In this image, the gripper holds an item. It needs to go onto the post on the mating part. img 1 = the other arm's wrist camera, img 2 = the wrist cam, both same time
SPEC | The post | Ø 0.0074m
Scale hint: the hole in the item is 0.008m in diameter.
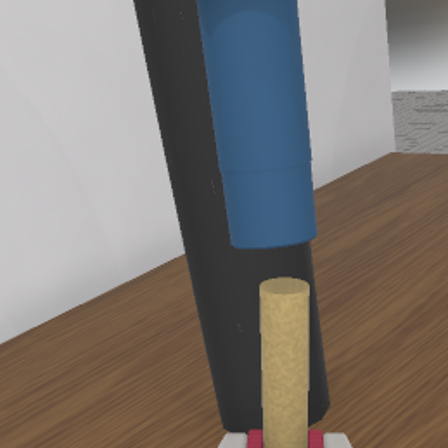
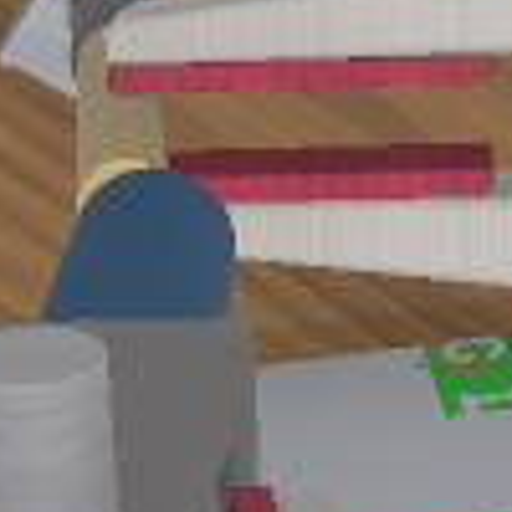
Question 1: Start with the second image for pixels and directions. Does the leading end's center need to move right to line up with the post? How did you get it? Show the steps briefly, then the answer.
Leading end at (154,244), post at (124,205)
Gap along the axis ≈ 7.4 mm
Pushed straight on, it lands at (152,220)
Its miss has a component of 27.8 px right
Scale that way ≈ 12.74 px/mm
Offset = 27.8 / 12.74 = 2.2 mm
=> no
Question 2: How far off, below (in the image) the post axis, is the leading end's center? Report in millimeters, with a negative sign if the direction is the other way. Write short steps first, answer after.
Leading end at (154,244), post at (124,205)
Gap along the axis ≈ 7.4 mm
Pushed straight on, it lands at (152,220)
Its miss has a component of 15.3 px down in the image
Scale that way ≈ 12.52 px/mm
Offset = 15.3 / 12.52 = 1.2 mm
=> 1.2
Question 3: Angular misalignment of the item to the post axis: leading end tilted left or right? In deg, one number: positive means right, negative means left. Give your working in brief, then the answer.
Leading end at (154,244)
30 mm back along its center line: (111,410)
If it were straight, that would be at (167,362)
The difference has a component of 55.9 px left
At about 15.35 px/mm, that's 55.9 / 15.35 = 3.6 mm
Its tail end leans asin(3.6 / 30) = 7° that way, so its leading end points right
=> 7
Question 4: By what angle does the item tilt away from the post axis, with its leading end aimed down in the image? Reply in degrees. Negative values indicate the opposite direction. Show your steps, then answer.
Leading end at (154,244)
30 mm back along its center line: (111,410)
If it were straight, that would be at (167,362)
The difference has a component of 50.4 px down in the image
At about 14.67 px/mm, that's 50.4 / 14.67 = 3.4 mm
Its tail end leans asin(3.4 / 30) = 7° that way, so its leading end points up in the image
=> -7
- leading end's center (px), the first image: (274,241)
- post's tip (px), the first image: (284,285)
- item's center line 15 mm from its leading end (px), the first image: (261,127)
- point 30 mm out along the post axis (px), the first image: (282,63)
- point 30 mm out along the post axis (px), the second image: (131,312)
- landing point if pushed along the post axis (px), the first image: (275,290)
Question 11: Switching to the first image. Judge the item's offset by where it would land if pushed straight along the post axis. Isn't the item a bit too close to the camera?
Yes
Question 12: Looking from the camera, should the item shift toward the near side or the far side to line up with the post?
Far side
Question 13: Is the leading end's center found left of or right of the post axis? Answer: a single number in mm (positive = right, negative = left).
-1.4
